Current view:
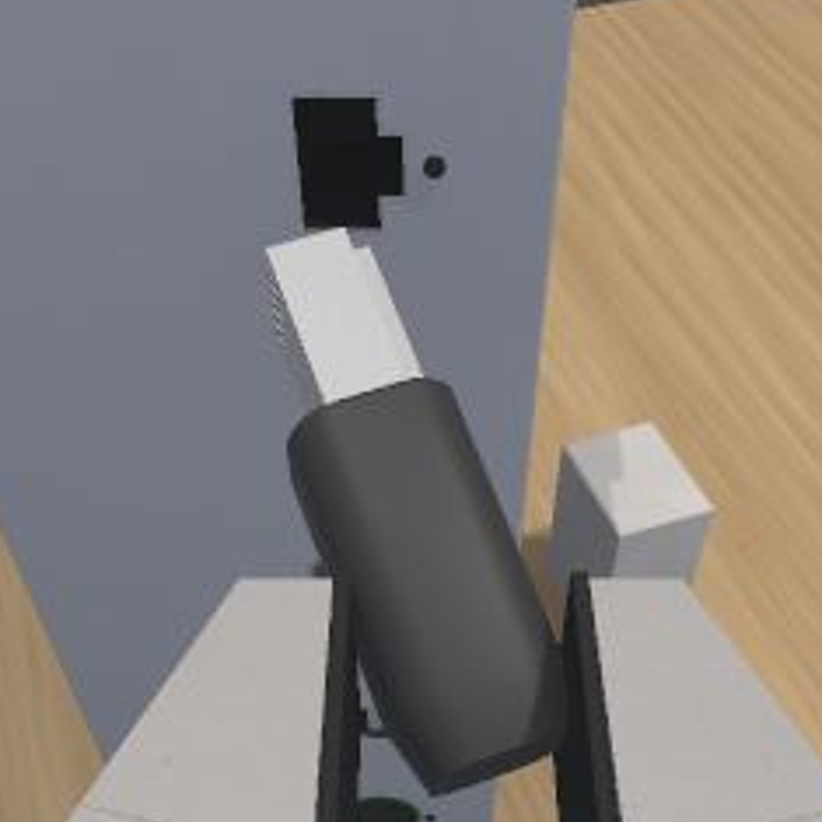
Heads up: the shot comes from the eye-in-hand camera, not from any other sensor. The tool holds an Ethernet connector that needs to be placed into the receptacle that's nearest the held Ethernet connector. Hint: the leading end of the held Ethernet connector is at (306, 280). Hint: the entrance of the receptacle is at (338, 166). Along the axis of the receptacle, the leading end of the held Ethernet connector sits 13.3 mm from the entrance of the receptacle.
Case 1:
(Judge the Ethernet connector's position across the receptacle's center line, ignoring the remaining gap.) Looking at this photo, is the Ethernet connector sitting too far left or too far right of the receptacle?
It's sitting too far left.
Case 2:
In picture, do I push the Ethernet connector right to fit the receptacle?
Yes
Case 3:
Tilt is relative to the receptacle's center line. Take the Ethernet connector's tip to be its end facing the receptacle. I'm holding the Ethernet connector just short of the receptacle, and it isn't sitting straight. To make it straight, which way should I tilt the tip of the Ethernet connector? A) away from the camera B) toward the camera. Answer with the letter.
A
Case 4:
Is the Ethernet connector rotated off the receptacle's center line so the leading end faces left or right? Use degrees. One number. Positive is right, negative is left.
-24
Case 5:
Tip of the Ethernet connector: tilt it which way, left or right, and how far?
24° to the right
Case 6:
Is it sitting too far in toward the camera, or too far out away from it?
Too far out away from it
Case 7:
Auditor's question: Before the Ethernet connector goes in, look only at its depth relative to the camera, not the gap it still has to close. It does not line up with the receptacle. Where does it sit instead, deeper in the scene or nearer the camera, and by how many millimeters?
Deeper in the scene, 3 mm
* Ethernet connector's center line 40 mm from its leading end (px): (477, 712)
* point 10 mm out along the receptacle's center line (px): (333, 231)
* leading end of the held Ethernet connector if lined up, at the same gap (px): (331, 254)
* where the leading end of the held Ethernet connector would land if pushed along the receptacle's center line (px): (315, 191)
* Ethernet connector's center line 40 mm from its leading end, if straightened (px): (270, 657)
